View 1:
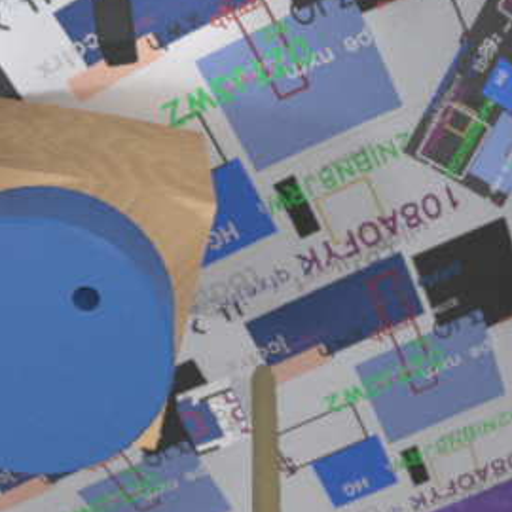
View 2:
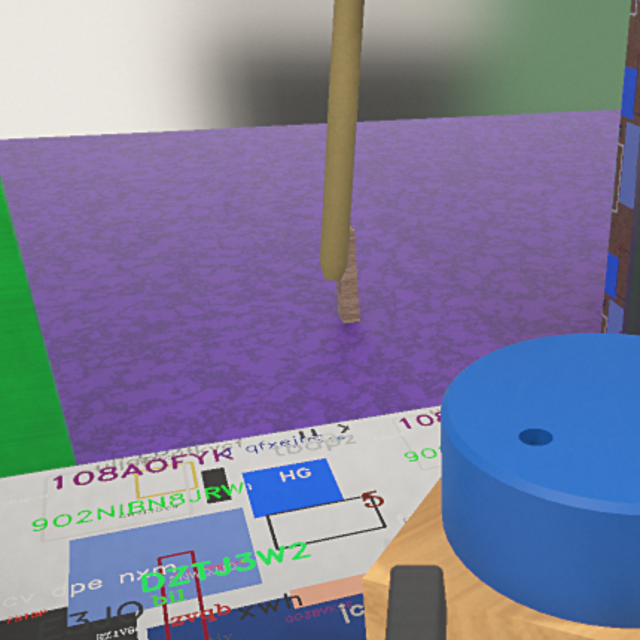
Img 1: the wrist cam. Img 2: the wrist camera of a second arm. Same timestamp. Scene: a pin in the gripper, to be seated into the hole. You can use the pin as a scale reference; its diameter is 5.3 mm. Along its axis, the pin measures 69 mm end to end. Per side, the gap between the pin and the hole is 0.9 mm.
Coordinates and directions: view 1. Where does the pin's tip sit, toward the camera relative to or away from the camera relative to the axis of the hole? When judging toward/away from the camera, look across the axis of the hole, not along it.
Away
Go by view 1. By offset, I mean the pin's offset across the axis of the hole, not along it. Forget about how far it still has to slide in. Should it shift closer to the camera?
Yes
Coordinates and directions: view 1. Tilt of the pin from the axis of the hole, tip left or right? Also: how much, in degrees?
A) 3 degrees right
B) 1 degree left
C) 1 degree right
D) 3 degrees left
A
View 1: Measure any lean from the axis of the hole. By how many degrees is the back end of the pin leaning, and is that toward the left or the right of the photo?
3°, toward the left.
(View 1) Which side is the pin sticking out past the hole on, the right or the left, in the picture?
right
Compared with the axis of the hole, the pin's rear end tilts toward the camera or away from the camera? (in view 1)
Away
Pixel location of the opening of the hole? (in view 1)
[86, 298]
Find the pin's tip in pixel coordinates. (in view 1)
[262, 369]
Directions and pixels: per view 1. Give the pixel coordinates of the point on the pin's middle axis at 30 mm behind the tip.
[266, 482]
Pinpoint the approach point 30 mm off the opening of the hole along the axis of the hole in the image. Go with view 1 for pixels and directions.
[71, 358]
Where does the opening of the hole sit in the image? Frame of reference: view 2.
[535, 437]
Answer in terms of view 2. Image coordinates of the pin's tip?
[332, 279]
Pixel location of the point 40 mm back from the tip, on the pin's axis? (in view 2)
[346, 55]
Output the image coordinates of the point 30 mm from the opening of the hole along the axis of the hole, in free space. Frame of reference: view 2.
[543, 297]
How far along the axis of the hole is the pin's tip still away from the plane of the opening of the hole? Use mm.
29.1 mm
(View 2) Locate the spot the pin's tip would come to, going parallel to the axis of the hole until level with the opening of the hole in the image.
[342, 411]
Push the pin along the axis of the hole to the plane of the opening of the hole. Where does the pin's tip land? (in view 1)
[250, 310]
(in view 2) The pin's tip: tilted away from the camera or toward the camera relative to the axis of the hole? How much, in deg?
Toward, 14 degrees
